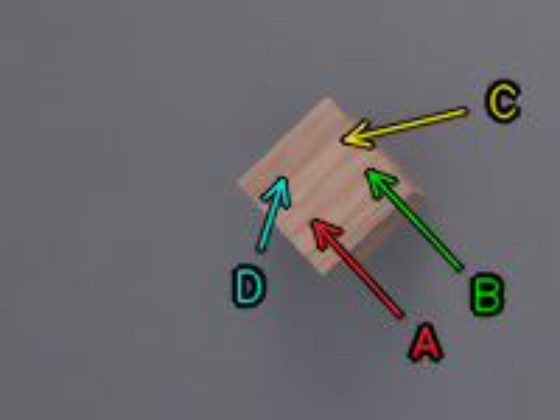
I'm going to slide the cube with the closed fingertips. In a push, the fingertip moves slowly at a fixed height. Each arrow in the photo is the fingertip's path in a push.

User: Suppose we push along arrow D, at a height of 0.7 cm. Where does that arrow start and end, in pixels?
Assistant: From [260, 249] to [282, 180]

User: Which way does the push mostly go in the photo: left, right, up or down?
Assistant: up

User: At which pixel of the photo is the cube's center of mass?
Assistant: [339, 191]

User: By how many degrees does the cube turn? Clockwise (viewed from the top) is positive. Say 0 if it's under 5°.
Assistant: 25
